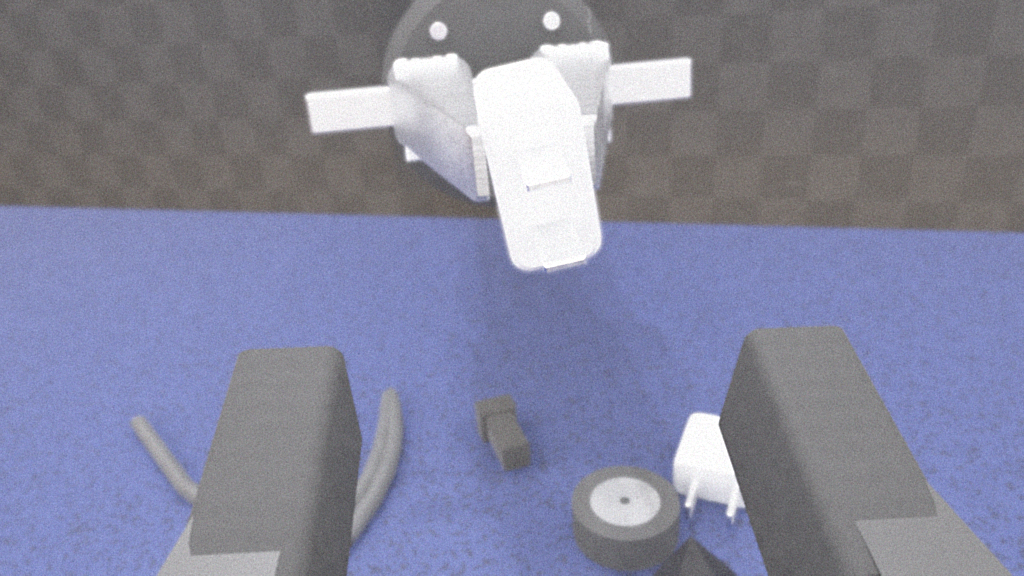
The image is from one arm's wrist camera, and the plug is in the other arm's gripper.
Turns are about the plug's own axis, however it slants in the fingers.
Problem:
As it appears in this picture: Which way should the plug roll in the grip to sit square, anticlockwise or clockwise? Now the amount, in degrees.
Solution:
clockwise, 8°
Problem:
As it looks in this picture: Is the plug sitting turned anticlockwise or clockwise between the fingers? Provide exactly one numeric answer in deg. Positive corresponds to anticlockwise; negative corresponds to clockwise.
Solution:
8
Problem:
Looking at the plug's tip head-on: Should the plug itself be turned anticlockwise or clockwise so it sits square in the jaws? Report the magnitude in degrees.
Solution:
clockwise, 8°
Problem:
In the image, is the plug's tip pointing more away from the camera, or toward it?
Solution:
toward
